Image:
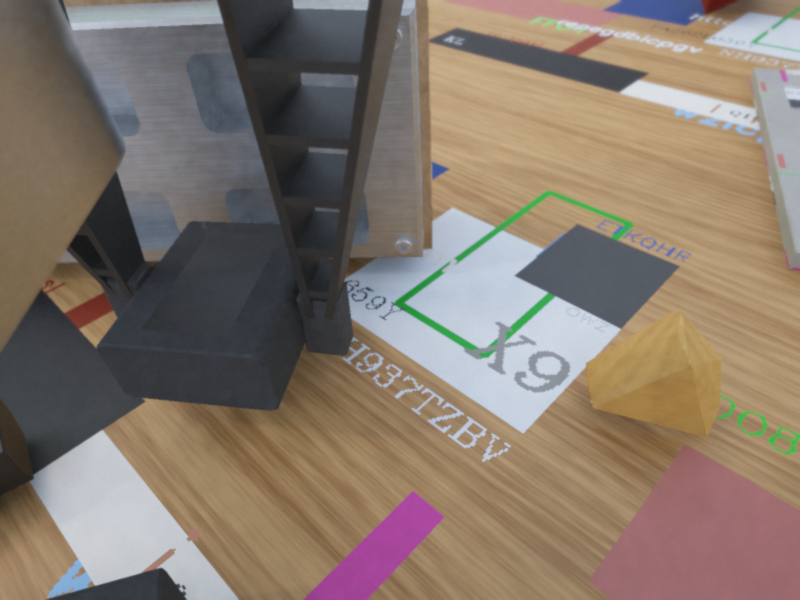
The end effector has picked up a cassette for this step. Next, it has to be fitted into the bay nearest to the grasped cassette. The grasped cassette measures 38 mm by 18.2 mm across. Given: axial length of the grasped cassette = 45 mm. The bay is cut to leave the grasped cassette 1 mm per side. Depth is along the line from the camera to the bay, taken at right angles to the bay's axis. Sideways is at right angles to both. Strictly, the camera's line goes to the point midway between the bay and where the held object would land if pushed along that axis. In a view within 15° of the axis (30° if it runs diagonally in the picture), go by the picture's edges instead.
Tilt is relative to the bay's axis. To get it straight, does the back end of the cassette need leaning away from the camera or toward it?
Toward the camera

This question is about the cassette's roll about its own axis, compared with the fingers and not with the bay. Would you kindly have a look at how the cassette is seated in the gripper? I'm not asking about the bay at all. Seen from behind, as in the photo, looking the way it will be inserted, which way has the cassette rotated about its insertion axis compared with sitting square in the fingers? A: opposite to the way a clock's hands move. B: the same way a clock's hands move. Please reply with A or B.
A

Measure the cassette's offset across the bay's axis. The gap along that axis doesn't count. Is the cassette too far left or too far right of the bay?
left

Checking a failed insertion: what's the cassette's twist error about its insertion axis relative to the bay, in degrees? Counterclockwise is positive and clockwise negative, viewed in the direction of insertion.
2°

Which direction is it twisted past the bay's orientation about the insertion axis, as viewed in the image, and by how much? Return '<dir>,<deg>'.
counterclockwise,2

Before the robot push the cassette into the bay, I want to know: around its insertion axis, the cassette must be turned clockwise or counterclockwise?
Clockwise

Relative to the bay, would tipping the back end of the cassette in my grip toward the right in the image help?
Yes

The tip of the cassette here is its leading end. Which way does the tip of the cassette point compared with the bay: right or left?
Right
